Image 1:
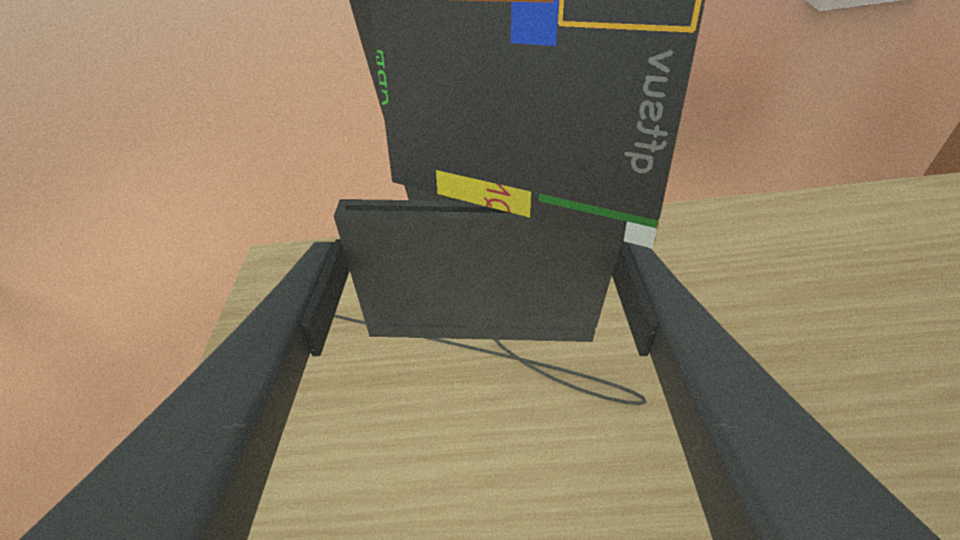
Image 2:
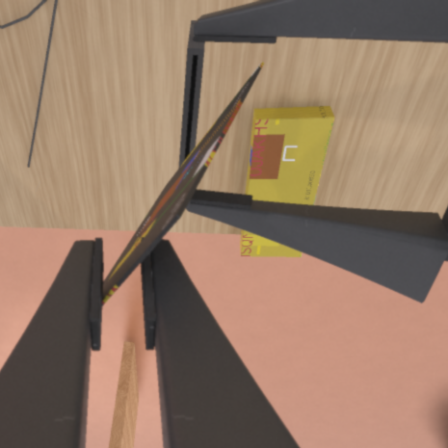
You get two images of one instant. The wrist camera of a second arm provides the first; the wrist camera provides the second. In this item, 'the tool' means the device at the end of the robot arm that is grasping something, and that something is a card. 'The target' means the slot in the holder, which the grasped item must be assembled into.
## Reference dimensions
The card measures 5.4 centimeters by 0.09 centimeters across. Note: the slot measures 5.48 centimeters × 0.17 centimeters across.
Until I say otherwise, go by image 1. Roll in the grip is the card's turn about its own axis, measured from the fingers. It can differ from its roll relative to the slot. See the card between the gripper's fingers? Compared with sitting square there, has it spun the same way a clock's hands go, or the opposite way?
It has spun the same way as a clock's hands, by 30°.

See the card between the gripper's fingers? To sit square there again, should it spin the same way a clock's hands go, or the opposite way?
It should spin the opposite way to a clock's hands, by 30°.

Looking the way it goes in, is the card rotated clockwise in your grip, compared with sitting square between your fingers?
Yes

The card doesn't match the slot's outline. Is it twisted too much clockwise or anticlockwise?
clockwise

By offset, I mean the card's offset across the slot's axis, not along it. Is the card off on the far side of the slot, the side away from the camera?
No

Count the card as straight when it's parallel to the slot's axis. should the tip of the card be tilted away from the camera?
yes

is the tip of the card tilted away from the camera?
no

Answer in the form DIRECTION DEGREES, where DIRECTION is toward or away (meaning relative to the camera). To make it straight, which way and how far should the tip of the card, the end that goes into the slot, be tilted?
away 14

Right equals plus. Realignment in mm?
-5 mm

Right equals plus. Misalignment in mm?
5 mm

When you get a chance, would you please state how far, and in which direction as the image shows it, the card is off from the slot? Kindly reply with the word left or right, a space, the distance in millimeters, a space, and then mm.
right 5 mm
